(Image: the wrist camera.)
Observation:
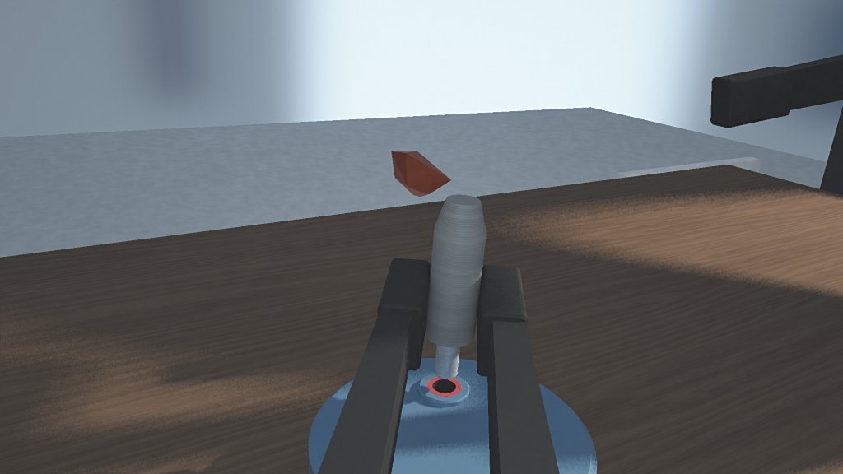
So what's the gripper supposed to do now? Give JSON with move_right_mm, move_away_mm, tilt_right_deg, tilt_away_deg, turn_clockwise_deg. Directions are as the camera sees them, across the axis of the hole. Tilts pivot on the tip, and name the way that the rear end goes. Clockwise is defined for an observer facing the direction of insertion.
{"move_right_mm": -0.1, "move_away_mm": 0.1, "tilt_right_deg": -2, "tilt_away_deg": 0, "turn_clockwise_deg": 0}
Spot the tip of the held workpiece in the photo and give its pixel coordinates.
(445, 375)
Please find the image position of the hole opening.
(444, 386)
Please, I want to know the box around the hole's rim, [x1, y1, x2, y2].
[432, 379, 456, 393]
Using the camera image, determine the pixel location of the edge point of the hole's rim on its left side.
(432, 385)
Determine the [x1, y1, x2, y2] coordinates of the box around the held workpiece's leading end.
[437, 370, 453, 379]
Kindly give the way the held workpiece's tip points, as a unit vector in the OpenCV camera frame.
[-0.08, 0.93, 0.35]
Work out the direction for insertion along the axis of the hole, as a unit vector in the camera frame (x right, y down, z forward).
[-0.05, 0.93, 0.35]
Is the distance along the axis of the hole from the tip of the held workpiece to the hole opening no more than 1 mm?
No
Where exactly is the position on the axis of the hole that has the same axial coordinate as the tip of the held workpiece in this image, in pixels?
(444, 375)
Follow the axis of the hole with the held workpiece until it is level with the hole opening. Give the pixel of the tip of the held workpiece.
(444, 386)
